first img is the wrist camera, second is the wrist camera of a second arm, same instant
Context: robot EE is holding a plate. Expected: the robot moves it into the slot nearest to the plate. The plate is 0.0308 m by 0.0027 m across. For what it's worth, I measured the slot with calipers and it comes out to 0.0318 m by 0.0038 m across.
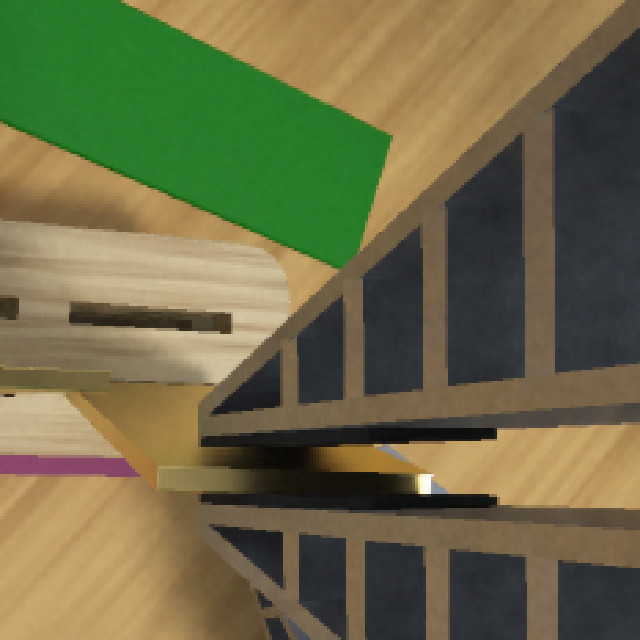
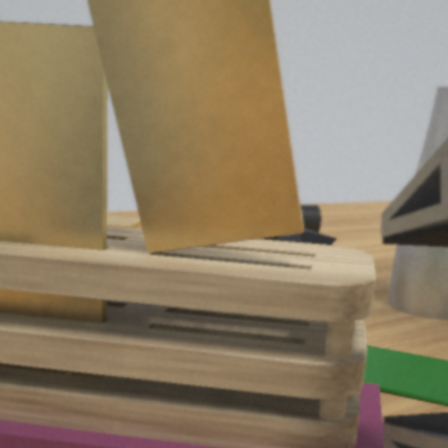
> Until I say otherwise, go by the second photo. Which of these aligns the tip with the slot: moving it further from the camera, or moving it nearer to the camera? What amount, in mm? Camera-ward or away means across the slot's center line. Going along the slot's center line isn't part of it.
nearer, 0.2 mm
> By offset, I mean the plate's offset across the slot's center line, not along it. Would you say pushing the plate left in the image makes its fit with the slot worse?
Yes
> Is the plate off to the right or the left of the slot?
It's off to the left.
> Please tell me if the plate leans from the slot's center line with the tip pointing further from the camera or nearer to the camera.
further
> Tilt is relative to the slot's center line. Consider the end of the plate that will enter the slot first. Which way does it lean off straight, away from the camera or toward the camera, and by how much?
Away from the camera, 7°
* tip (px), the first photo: (152, 391)
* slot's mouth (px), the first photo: (149, 391)
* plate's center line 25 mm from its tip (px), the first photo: (190, 415)
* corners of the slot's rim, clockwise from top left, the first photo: (66, 377), (229, 384), (228, 405), (65, 399)
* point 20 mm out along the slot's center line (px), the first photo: (205, 390)
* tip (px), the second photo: (225, 241)
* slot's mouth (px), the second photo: (230, 260)
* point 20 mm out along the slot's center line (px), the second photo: (236, 155)
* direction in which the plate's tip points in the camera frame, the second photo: [0.17, 0.90, 0.41]
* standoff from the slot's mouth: 3.6 mm
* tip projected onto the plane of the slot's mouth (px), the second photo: (224, 259)
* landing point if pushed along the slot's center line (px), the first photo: (143, 391)
